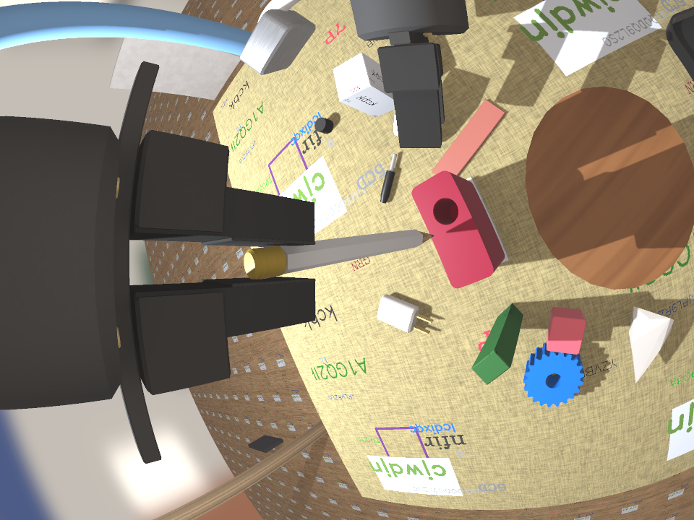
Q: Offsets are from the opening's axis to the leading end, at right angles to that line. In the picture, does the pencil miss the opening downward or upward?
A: It misses downward in the picture.
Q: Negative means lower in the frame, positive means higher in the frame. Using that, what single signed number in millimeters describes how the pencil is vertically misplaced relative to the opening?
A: -15.0 mm
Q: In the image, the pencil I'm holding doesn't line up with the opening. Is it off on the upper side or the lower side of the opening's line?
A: lower
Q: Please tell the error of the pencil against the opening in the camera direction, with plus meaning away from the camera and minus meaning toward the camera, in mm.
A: +8.2 mm
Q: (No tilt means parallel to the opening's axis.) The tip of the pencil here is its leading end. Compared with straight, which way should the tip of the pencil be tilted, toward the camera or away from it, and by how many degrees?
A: Away from the camera, 7°
